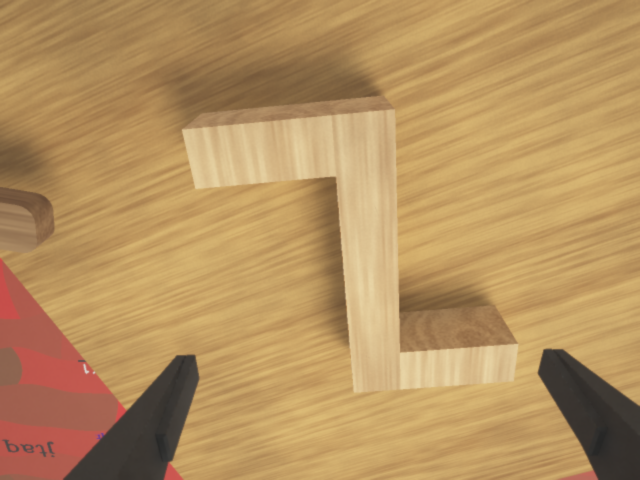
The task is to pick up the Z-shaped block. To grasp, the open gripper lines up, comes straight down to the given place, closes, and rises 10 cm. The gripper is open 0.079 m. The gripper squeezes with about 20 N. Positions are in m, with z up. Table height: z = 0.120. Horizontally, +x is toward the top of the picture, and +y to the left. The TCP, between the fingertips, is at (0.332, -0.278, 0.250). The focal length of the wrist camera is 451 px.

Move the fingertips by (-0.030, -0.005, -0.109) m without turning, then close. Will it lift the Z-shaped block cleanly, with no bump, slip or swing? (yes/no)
yes
